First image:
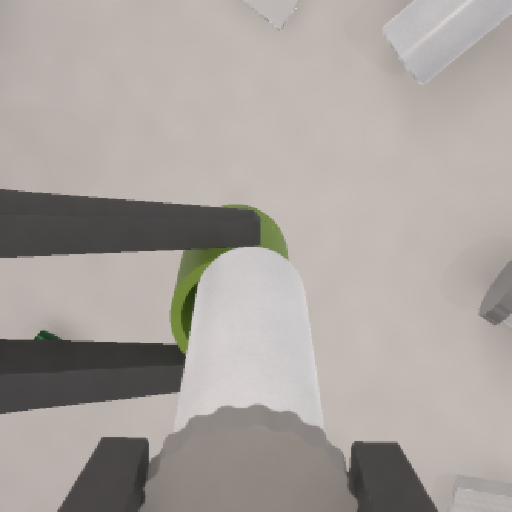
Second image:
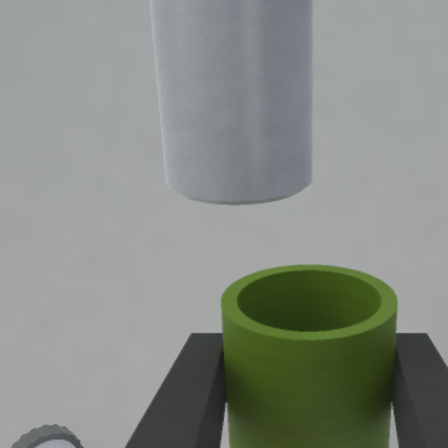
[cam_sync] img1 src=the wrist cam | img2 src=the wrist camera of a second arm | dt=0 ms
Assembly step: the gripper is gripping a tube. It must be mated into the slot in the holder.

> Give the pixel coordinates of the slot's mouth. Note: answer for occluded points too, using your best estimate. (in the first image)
(231, 318)
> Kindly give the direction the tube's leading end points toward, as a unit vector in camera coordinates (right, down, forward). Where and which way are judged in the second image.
[0.00, 0.88, 0.48]
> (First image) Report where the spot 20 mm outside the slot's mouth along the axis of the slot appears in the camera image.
(230, 347)
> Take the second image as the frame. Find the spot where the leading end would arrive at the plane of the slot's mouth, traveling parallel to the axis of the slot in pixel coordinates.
(244, 287)
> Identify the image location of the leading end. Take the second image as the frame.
(240, 184)
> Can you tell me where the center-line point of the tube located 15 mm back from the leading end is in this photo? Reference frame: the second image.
(236, 93)
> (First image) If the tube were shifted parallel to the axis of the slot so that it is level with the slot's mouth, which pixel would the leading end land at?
(251, 273)
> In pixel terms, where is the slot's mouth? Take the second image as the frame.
(309, 298)
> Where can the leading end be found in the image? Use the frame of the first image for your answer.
(250, 298)
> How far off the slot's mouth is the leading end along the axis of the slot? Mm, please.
19.3 mm
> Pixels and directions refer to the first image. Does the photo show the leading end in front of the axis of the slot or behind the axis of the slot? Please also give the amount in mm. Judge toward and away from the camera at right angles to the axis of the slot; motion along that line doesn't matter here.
12.0 mm in front
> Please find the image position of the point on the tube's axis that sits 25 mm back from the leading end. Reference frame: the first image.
(250, 337)
